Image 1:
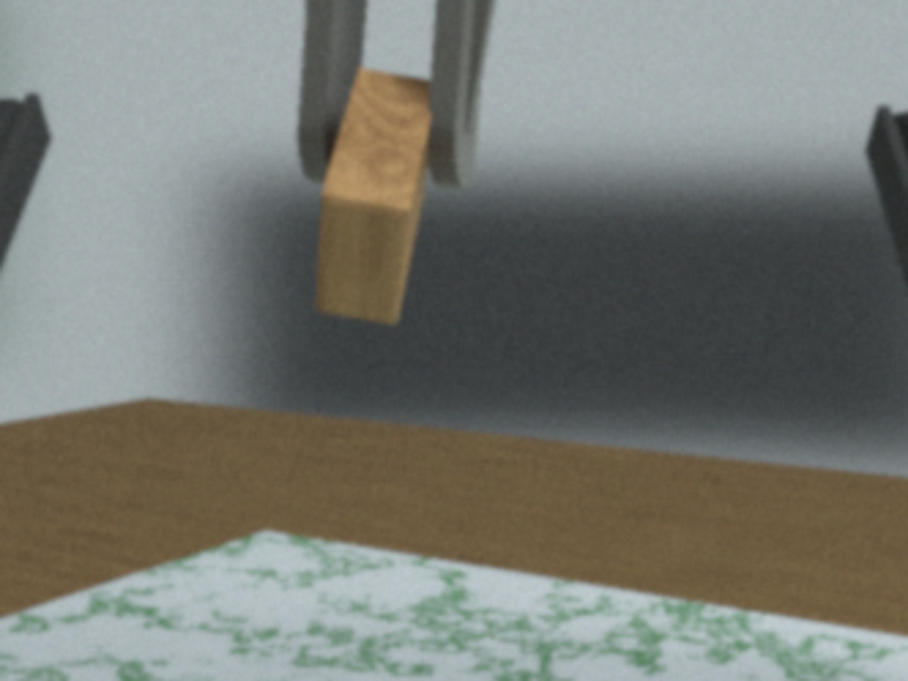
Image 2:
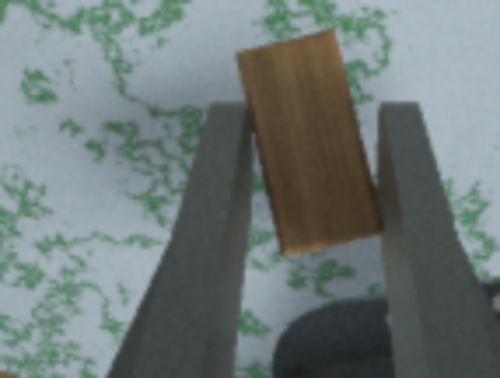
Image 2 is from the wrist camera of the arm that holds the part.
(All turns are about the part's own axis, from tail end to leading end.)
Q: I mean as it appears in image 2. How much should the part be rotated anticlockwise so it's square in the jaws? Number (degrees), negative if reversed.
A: -13
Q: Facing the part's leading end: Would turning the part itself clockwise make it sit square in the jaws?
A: No
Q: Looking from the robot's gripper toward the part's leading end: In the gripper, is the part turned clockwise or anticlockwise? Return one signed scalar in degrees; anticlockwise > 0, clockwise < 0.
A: 13
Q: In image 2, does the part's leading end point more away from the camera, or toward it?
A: Away
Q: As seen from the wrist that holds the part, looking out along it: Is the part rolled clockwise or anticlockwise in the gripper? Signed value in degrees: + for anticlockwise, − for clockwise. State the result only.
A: 13
